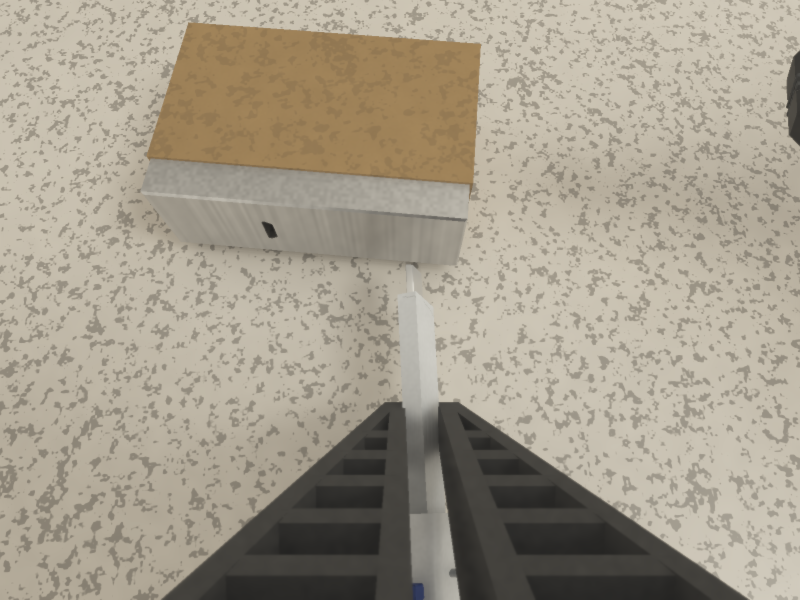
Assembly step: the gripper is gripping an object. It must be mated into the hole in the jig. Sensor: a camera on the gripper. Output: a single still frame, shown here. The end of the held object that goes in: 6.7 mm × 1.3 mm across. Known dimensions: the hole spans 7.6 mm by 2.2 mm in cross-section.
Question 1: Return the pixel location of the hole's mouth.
(270, 230)
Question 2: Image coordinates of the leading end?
(414, 269)
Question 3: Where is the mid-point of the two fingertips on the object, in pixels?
(421, 422)
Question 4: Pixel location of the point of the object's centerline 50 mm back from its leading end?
(427, 519)
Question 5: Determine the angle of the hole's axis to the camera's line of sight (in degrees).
63.8°
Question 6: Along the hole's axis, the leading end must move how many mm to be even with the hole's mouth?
7.0 mm
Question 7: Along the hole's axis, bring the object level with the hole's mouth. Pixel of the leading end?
(416, 240)
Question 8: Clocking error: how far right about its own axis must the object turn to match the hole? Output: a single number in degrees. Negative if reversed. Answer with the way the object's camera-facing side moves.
23.8
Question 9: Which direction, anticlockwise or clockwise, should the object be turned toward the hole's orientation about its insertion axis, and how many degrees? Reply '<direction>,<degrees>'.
clockwise,23.8
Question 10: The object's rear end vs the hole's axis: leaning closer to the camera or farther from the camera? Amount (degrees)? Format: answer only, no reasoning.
Closer, 1.8°
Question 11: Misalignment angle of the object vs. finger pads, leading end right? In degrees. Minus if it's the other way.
-2.2
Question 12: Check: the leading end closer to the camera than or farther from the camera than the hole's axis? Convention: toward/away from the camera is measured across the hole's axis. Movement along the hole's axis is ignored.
Closer
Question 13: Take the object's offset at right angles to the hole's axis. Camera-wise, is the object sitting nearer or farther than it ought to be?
nearer
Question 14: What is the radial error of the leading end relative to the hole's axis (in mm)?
33.0 mm
